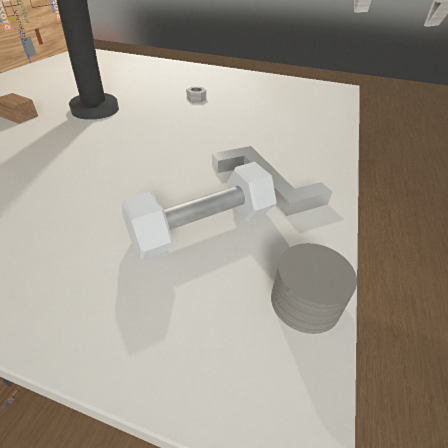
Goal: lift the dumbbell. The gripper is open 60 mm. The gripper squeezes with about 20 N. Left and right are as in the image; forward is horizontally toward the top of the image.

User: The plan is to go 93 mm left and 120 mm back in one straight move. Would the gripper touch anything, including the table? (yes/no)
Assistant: no
